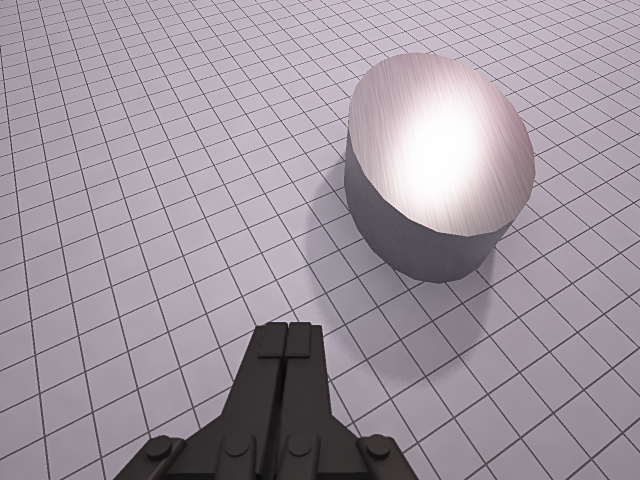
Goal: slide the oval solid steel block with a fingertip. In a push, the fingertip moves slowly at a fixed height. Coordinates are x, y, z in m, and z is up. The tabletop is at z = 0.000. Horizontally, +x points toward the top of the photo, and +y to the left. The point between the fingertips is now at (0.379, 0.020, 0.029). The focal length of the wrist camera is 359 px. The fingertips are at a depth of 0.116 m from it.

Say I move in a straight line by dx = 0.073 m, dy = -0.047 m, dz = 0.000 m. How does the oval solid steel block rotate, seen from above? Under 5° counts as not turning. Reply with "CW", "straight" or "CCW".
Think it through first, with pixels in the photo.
The push goes from (289, 349) to (405, 181).
In the photo, it goes mostly up.
The center of mass is at (426, 156). Projected to the push's height, it's at (431, 140).
The push's line passes through the center of mass.
Pushing up, through the center of mass, slides it with almost no turn.
Answer: straight
